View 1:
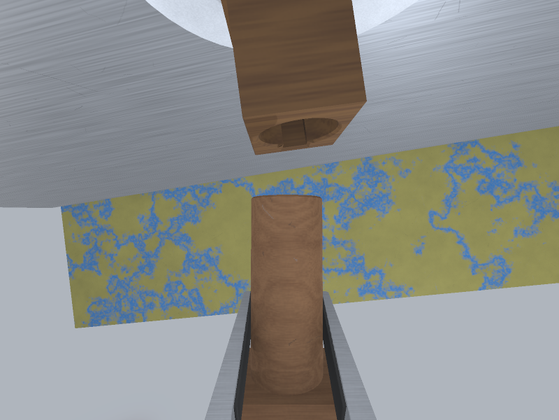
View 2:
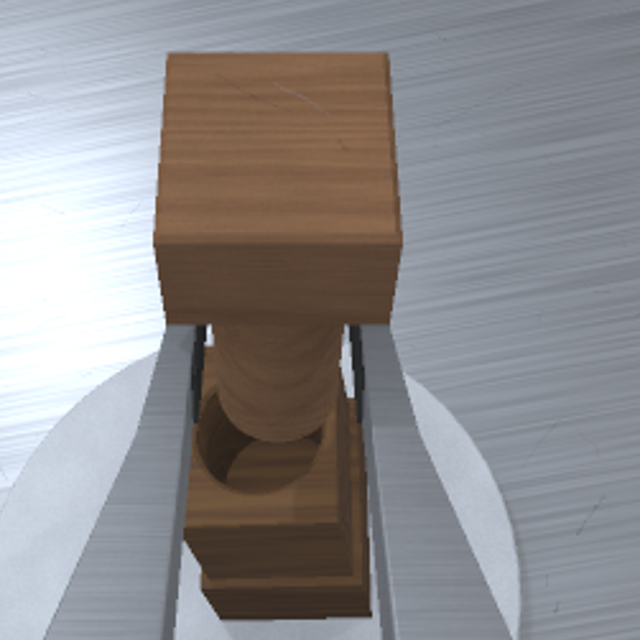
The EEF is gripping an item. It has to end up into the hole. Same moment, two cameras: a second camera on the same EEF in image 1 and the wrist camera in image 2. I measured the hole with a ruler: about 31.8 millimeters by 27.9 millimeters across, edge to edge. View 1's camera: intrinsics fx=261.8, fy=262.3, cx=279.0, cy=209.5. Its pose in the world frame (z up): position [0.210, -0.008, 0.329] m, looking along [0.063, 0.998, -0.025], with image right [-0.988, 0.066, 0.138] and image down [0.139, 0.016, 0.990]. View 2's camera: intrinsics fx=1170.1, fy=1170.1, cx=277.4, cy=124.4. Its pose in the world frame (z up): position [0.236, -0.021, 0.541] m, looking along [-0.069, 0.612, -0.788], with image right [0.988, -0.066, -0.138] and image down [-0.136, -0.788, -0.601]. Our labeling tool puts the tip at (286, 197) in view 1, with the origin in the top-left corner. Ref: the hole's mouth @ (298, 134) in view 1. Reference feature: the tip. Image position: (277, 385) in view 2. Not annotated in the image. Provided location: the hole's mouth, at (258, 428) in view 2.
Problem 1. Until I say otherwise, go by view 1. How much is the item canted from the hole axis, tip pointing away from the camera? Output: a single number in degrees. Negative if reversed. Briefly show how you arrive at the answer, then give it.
Tip at (286, 197)
50 mm back along its center line: (286, 344)
If it were straight, that would be at (306, 342)
The difference has a component of 1.4 px closer to the camera
At about 1.45 px/mm, that's 1.4 / 1.45 = 1.0 mm
Its rear end leans asin(1.0 / 50) = 1° that way, so its tip points farther from the camera
Answer: 1
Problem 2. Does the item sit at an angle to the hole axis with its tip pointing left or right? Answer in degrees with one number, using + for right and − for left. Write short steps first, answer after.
Tip at (286, 197)
50 mm back along its center line: (286, 344)
If it were straight, that would be at (306, 342)
The difference has a component of 19.9 px left
At about 2.92 px/mm, that's 19.9 / 2.92 = 6.8 mm
Its rear end leans asin(6.8 / 50) = 8° that way, so its tip points right
Answer: 8
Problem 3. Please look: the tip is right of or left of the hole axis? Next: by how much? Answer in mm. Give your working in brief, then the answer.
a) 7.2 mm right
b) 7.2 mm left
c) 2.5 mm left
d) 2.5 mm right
Tip at (286, 197), hole at (298, 134)
Gap along the axis ≈ 21.1 mm
Pushed straight in, it lands at (278, 137)
Its miss has a component of 20.6 px left
Scale that way ≈ 2.87 px/mm
Offset = 20.6 / 2.87 = 7.2 mm
Answer: b
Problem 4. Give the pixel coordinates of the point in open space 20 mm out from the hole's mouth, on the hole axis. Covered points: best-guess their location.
(306, 191)
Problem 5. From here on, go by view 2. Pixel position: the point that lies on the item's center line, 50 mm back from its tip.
(277, 260)
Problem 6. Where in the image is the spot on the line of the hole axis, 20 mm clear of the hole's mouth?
(243, 389)
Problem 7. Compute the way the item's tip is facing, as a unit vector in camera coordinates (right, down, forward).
[0.00, 0.60, 0.80]
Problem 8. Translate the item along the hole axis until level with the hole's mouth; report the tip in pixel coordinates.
(291, 426)
